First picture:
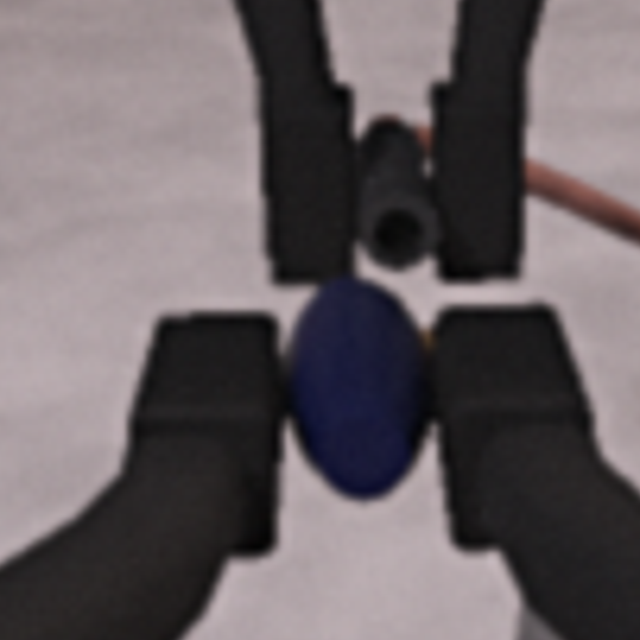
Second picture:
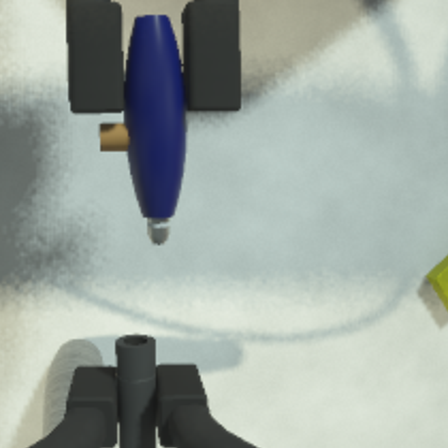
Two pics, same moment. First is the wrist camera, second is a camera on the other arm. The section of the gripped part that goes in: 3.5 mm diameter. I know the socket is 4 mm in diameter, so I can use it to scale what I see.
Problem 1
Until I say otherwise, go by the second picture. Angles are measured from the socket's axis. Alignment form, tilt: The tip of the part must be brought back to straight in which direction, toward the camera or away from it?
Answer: The tip must be brought back 5° toward the camera.
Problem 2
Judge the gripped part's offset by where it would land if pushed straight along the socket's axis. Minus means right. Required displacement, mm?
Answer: 4.0 mm
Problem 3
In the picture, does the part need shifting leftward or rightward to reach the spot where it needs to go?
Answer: It needs shifting leftward.
